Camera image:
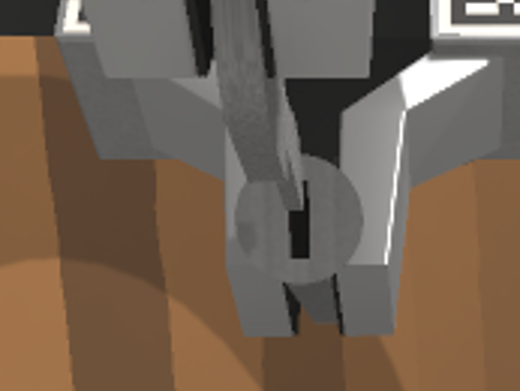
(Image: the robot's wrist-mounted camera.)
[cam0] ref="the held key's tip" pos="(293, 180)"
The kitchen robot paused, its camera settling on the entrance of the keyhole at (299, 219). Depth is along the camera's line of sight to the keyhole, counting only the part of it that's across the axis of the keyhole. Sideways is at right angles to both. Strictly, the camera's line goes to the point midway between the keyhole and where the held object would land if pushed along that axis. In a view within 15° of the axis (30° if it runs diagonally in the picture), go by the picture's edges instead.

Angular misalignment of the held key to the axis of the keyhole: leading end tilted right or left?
left
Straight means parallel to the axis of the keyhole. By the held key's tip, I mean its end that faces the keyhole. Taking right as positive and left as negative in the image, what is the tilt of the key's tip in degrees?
-3°
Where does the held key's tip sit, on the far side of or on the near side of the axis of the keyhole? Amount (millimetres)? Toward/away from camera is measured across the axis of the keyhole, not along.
3.2 mm to the far side
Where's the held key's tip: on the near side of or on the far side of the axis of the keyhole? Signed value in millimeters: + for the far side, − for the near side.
3.2
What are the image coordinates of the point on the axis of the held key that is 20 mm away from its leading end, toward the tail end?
(277, 118)
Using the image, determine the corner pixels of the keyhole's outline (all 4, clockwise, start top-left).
(288, 180), (308, 180), (310, 258), (289, 258)
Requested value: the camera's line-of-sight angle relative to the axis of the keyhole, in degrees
15
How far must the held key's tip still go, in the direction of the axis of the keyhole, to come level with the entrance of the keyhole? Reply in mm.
Hard to tell when looking along the axis: probably 0 to 15 mm. A look from the side would help.
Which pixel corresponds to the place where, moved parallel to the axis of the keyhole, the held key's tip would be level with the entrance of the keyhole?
(297, 187)
